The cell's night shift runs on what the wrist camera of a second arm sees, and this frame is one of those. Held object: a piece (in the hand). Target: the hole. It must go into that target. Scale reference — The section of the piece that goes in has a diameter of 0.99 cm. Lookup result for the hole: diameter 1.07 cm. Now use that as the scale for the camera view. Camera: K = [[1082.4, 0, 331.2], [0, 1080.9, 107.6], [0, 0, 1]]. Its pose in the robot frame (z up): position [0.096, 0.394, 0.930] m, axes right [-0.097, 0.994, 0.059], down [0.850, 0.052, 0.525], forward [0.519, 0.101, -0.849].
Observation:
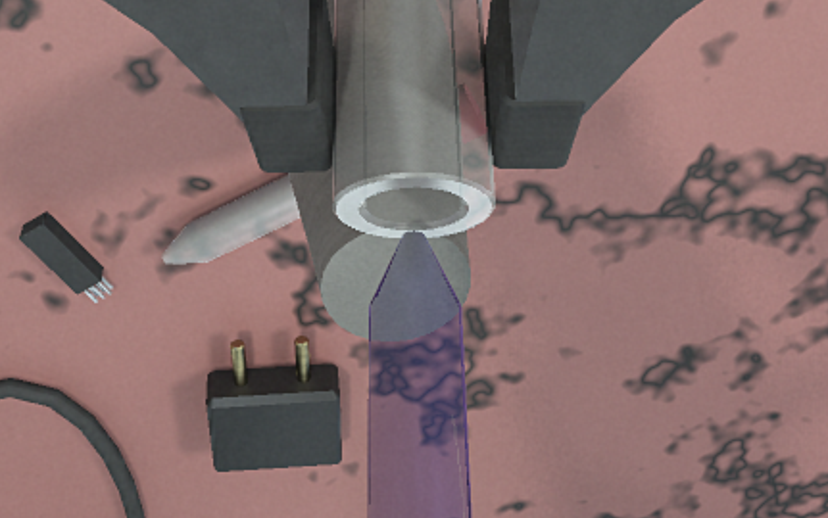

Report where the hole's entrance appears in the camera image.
(413, 210)

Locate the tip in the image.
(413, 236)

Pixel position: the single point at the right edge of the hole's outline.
(462, 208)

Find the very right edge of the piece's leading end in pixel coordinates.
(424, 236)

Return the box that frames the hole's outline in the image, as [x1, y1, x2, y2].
[364, 190, 462, 228]

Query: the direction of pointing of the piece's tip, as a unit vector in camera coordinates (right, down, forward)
[0.03, -0.81, 0.59]

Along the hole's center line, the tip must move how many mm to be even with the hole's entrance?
1.3 mm

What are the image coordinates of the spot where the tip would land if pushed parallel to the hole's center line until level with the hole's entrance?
(413, 225)

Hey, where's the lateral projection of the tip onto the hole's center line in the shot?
(413, 220)

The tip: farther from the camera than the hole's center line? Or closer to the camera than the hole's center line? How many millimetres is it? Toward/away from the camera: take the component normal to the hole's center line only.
4.5 mm farther

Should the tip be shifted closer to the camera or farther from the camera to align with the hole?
closer

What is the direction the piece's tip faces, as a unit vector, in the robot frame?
[-0.38, 0.04, -0.92]

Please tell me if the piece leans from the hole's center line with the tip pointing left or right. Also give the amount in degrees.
0°

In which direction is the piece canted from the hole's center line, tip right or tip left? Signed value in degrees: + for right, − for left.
0

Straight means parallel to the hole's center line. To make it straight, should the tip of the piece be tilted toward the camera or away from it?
The tip should be tilted 8° toward the camera.

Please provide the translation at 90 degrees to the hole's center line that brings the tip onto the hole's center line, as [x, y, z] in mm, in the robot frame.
[-3.8, -0.8, 2.2]

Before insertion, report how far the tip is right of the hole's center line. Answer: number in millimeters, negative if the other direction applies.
-0.1
